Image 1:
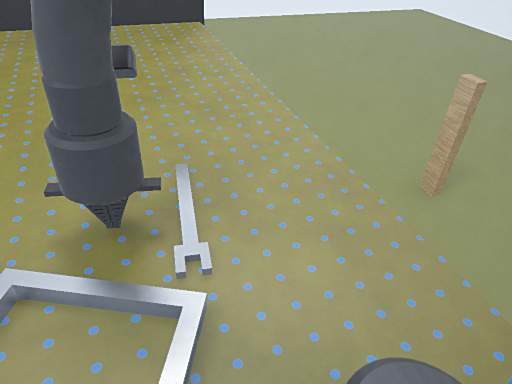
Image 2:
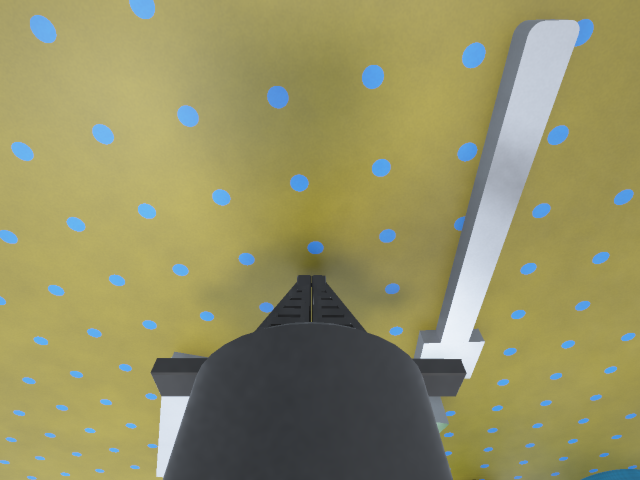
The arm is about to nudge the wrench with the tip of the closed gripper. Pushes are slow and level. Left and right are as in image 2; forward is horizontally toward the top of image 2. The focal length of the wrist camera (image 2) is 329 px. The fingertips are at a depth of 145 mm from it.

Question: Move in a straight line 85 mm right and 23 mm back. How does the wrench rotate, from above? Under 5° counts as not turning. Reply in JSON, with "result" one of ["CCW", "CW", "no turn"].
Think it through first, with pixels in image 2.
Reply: The push goes from [311, 280] to [489, 315].
In image 2, it goes mostly right.
The center of mass is at [471, 270].
The push's line passes below the center of mass.
Pushing right, below the center of mass, turns it counterclockwise.
Answer: {"result": "CCW"}

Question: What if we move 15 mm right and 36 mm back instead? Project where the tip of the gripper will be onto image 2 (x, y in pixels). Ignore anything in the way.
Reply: [343, 333]

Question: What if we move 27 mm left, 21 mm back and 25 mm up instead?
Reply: [246, 359]

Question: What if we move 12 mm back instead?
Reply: [311, 299]
